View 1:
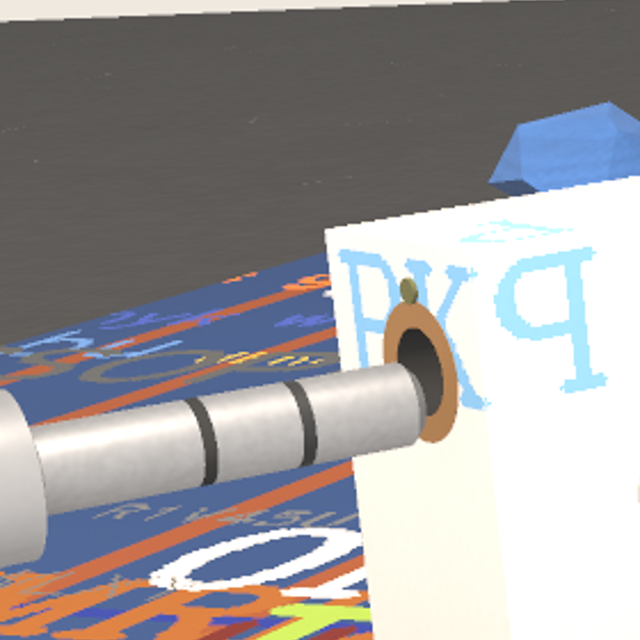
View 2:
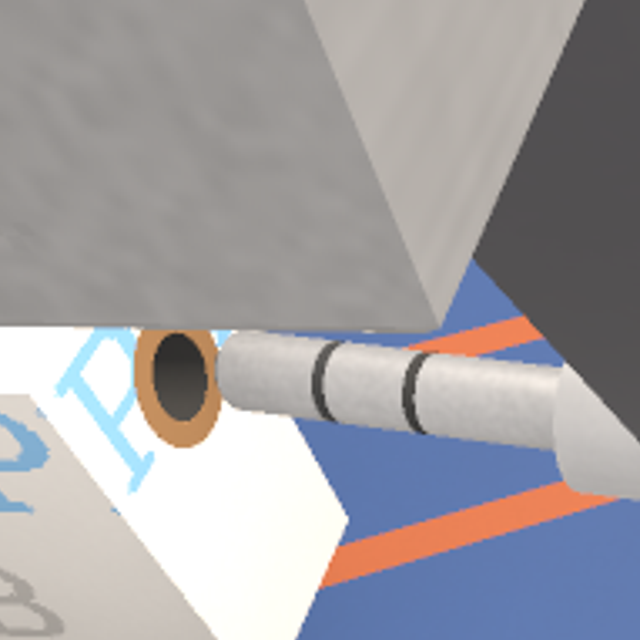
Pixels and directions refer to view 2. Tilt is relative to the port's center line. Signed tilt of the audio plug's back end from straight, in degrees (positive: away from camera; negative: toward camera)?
-5°

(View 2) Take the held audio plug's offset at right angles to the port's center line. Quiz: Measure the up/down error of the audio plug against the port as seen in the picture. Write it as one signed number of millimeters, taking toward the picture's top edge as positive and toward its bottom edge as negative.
+0.7 mm

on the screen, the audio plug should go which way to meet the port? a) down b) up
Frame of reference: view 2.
a

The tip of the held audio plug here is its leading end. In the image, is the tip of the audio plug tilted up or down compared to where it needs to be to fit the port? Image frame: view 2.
up

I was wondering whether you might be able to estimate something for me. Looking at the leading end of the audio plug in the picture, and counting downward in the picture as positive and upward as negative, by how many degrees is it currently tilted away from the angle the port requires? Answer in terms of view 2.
-5°

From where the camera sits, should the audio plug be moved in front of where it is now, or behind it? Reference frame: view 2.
in front

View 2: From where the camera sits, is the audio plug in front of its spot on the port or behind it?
behind

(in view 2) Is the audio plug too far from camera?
Yes
